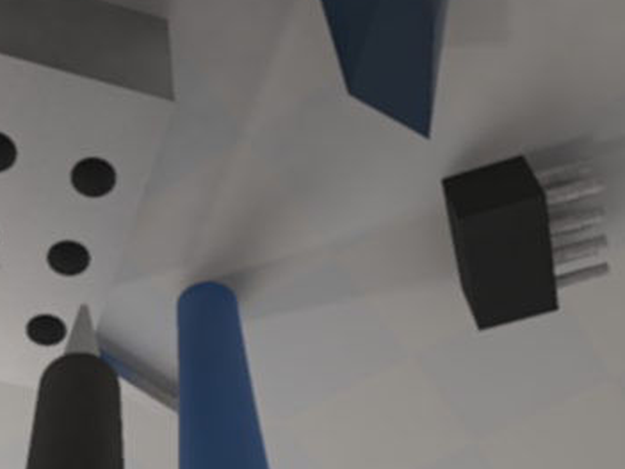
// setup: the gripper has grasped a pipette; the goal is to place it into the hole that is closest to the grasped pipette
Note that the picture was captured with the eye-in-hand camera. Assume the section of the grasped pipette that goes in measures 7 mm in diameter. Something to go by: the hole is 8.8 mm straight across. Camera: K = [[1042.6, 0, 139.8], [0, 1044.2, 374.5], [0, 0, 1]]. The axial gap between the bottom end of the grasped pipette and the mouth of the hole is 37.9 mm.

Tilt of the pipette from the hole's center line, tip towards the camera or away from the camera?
Away

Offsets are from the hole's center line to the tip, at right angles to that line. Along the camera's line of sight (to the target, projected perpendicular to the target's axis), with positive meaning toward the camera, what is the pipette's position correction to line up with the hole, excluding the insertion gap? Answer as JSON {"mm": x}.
{"mm": 1.6}

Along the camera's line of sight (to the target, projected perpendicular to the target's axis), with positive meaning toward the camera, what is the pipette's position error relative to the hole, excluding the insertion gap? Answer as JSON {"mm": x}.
{"mm": -1.6}

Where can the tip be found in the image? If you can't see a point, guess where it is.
(84, 307)

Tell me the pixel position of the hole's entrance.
(93, 177)

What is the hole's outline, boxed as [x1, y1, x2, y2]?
[70, 156, 116, 197]

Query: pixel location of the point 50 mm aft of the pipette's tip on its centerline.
(77, 435)

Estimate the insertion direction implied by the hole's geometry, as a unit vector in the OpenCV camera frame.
[-0.01, -0.66, 0.75]

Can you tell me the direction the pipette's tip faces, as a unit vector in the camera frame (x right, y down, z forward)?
[-0.03, -0.35, 0.93]

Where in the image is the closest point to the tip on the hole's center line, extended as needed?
(88, 299)

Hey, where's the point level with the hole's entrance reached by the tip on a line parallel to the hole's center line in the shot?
(89, 185)
